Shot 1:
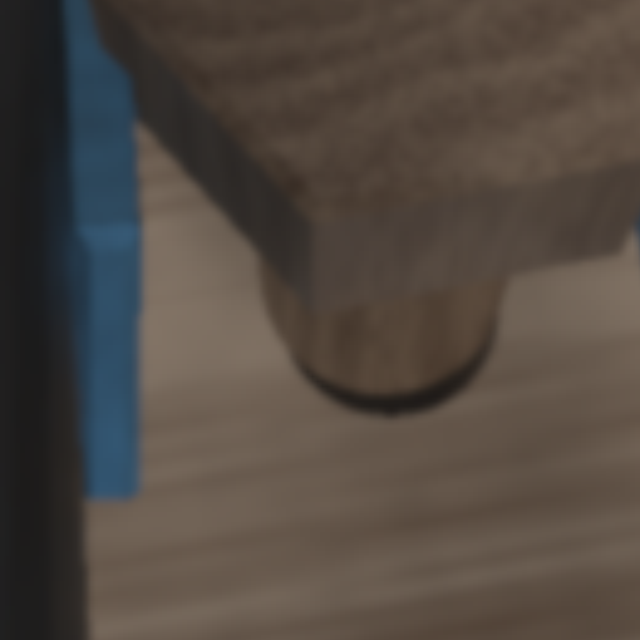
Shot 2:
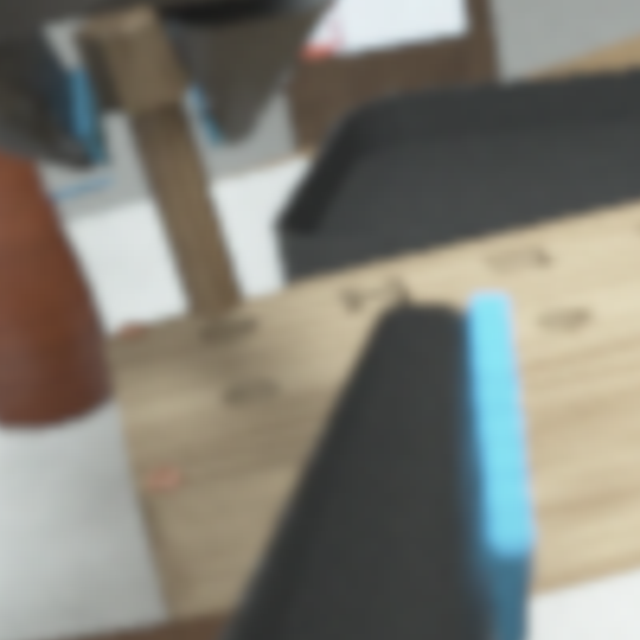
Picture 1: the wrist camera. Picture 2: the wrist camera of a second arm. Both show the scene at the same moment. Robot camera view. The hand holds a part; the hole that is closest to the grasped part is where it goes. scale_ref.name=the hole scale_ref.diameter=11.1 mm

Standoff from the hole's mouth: 18 mm
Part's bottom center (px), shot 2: (217, 307)
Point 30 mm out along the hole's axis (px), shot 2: (216, 236)
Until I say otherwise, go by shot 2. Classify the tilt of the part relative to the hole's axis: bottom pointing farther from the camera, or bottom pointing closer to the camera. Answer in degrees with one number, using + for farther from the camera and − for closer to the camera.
-2
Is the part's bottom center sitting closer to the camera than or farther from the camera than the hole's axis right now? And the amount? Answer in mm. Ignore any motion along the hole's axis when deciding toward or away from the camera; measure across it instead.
1 mm closer
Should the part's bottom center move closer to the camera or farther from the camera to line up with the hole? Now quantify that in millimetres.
1 mm farther
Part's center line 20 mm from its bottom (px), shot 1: (393, 168)
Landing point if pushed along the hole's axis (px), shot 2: (237, 398)
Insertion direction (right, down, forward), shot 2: [0.17, 0.87, 0.46]
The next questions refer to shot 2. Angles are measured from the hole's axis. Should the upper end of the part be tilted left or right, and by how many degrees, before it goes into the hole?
Right, 5 degrees
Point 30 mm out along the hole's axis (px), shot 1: (473, 180)
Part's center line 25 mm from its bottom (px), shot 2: (175, 173)
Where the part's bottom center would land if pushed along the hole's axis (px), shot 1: (341, 337)
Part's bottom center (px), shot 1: (381, 273)
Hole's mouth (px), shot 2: (250, 392)
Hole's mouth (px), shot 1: (388, 307)
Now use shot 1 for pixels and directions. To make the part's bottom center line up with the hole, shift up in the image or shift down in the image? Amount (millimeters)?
2 mm up
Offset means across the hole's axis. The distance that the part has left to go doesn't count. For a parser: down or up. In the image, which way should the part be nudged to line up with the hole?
up
